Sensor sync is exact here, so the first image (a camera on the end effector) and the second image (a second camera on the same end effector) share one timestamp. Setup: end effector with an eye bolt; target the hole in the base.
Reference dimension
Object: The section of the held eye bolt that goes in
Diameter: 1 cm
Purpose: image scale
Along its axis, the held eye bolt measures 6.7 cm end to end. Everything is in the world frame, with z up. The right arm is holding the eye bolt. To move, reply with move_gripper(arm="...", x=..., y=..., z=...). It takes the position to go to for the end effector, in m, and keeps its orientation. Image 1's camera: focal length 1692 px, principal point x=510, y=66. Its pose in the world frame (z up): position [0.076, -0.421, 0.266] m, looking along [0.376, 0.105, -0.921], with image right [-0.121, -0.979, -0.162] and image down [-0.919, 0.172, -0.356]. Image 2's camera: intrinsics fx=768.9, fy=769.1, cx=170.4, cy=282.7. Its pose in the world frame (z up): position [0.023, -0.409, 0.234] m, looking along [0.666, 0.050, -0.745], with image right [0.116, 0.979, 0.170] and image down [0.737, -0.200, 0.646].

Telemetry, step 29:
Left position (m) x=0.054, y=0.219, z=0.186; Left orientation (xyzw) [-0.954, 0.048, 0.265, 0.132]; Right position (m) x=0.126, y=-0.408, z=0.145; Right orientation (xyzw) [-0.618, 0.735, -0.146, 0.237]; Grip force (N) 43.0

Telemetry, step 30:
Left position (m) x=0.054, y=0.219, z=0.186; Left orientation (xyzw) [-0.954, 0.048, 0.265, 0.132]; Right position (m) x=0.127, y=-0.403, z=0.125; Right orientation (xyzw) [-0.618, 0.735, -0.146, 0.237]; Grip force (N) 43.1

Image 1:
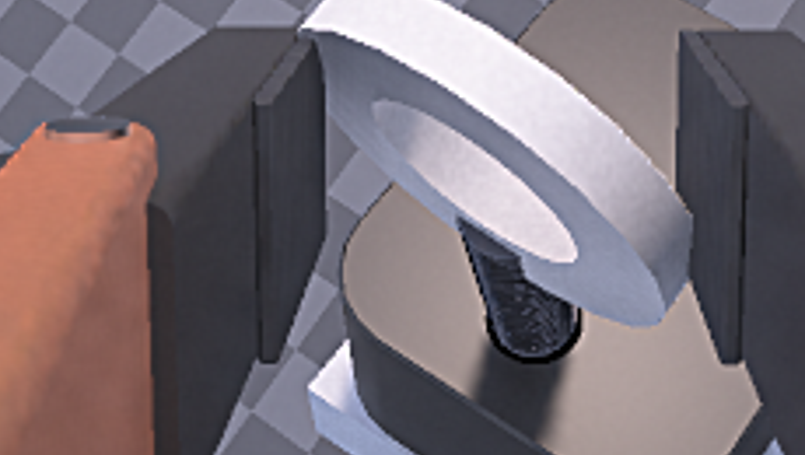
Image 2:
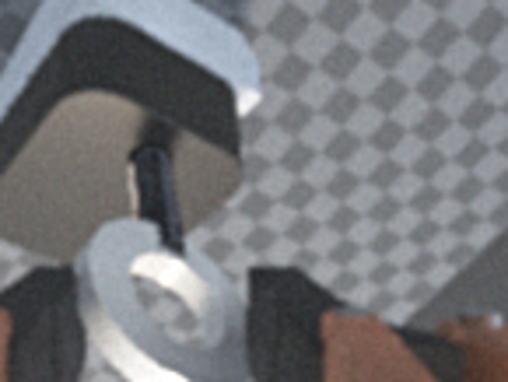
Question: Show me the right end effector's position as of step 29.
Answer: x=0.126, y=-0.408, z=0.145
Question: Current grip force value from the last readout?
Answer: 43.1 N
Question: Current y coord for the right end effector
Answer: -0.403 m
